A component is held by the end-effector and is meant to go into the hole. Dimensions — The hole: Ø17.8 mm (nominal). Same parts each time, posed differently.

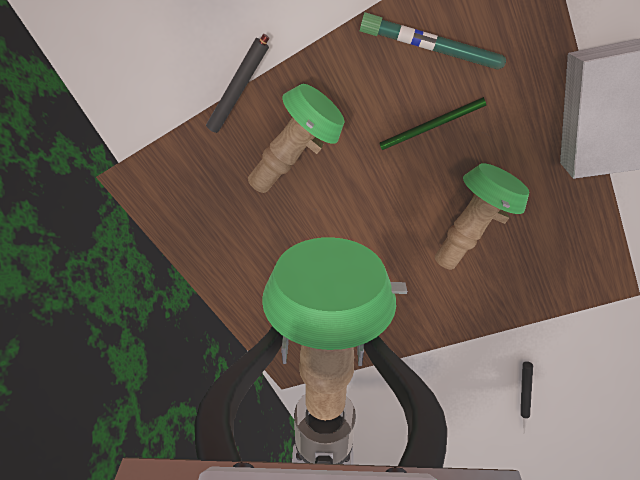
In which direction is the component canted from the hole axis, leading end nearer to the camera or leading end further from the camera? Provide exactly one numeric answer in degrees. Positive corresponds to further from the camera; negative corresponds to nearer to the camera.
0
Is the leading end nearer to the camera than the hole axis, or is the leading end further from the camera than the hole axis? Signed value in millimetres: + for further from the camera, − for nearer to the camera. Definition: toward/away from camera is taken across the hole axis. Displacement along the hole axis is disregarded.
0.0
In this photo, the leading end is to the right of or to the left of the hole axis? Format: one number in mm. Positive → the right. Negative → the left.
0.0
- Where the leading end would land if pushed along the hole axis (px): [325, 413]
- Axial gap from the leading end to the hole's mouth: 9.0 mm

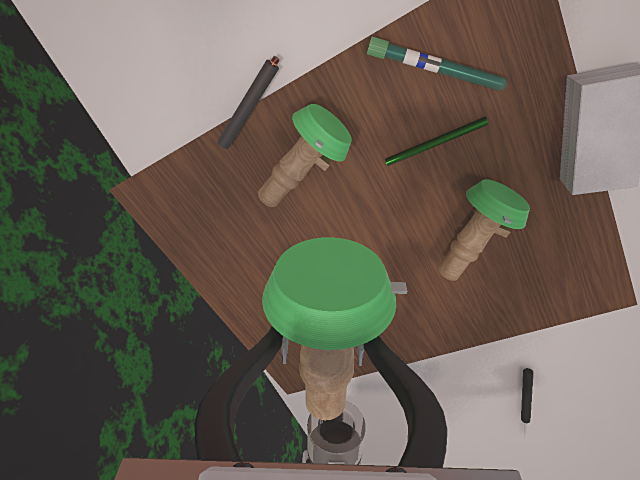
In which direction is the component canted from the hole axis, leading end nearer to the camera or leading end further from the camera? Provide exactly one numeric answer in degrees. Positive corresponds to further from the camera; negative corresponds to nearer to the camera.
0
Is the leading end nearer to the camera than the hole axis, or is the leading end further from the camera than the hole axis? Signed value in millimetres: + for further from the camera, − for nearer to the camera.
-3.1
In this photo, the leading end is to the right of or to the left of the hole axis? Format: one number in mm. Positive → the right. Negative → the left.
-5.6
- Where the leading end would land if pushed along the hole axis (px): [324, 430]
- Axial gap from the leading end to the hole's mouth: 23.0 mm

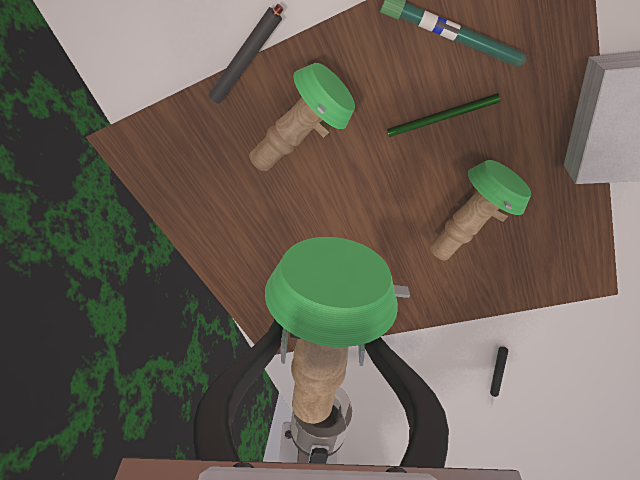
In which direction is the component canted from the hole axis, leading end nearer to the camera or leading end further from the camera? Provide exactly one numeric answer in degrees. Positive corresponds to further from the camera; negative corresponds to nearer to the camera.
-8
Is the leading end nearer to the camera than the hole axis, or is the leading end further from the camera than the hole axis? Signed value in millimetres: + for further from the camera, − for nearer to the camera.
-6.9
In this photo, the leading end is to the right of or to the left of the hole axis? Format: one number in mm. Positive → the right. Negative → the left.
-5.1
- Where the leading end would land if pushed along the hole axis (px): [309, 419]
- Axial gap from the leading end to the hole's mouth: 13.9 mm

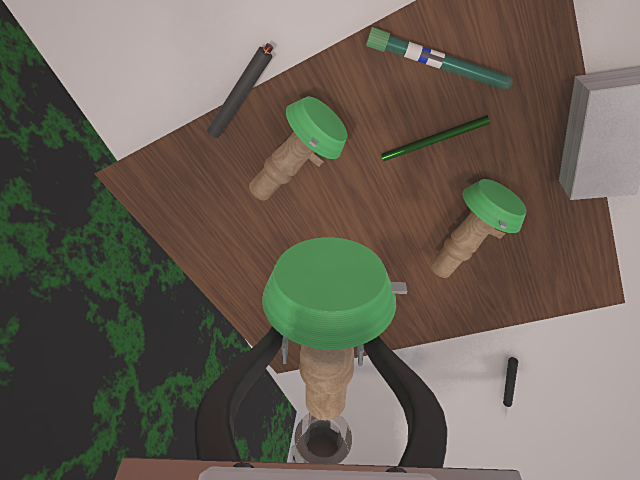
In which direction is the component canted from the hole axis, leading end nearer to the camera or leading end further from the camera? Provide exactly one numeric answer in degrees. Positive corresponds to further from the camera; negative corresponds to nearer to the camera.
-5
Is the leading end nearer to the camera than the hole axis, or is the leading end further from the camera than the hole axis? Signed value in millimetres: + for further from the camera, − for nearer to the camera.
2.1
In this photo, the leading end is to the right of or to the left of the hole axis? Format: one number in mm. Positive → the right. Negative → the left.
-0.8
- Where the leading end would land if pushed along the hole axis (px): [322, 432]
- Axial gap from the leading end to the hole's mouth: 30.6 mm

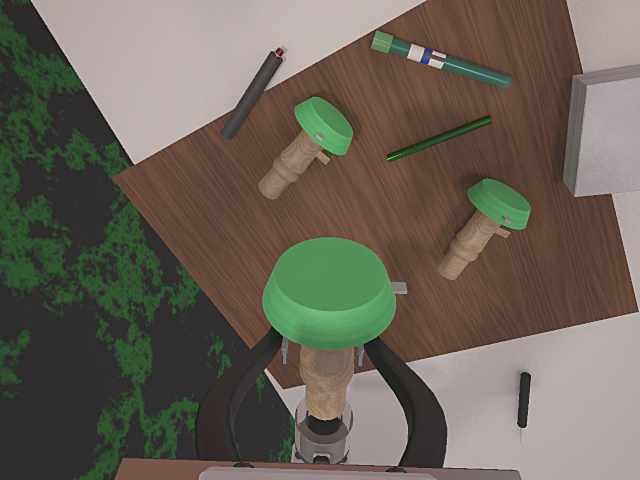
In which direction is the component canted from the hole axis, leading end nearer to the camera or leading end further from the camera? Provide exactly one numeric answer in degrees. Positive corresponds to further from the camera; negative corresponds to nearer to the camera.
0
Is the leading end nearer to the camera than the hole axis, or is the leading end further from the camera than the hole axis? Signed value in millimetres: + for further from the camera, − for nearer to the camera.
-4.8
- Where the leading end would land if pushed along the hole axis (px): [323, 425]
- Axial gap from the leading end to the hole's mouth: 19.3 mm

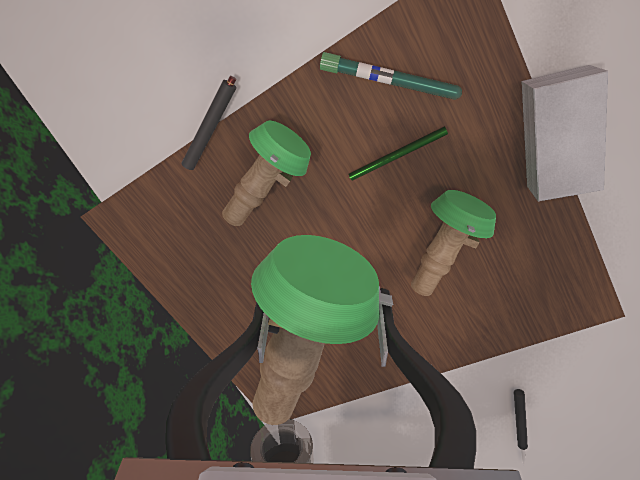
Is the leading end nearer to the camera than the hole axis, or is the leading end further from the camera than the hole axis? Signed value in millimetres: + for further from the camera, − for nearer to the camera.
4.4
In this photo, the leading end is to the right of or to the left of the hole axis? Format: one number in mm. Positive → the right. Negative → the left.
-1.6
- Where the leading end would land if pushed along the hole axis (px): [276, 438]
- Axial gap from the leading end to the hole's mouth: 22.5 mm

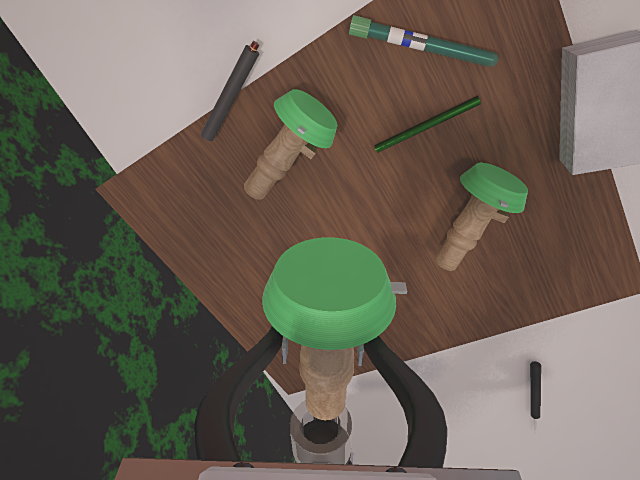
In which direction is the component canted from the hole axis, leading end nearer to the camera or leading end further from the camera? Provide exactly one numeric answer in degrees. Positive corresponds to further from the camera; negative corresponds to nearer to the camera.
0
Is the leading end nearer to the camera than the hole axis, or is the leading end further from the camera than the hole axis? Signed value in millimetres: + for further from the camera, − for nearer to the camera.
3.7
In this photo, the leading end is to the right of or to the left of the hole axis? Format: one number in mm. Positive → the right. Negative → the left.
2.4
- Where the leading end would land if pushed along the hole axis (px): [325, 415]
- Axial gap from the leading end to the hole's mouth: 10.3 mm

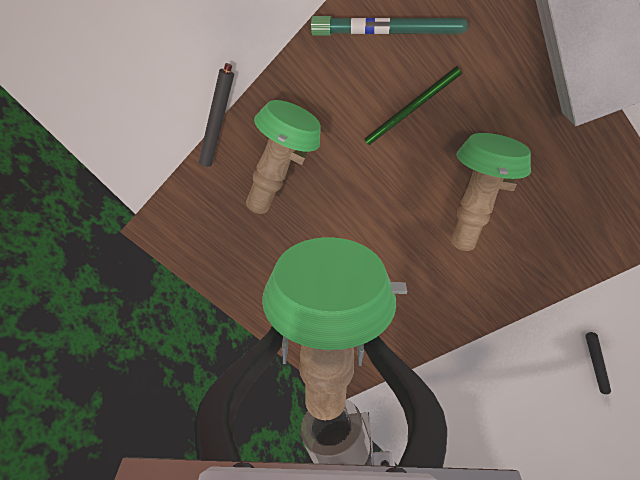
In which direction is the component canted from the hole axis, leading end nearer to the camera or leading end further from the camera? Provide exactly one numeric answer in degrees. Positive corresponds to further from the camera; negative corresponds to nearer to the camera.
6
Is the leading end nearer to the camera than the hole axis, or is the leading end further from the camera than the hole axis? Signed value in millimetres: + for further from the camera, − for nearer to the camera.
5.2
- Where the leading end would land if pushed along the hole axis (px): [329, 413]
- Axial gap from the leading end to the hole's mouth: 8.9 mm
